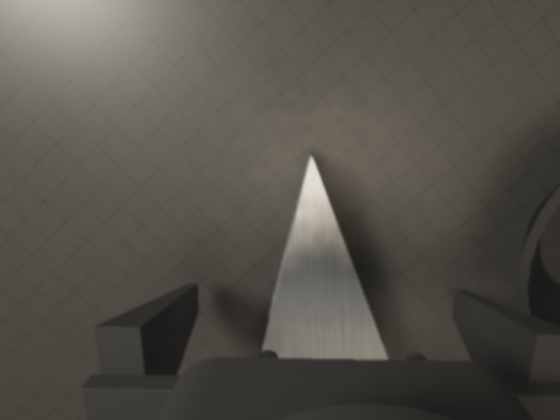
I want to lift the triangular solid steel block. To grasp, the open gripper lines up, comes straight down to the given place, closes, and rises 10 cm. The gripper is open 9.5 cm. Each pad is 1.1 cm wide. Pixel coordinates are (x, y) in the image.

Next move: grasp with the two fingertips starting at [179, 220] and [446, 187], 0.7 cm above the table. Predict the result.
It's held firmly, and lifts cleanly.
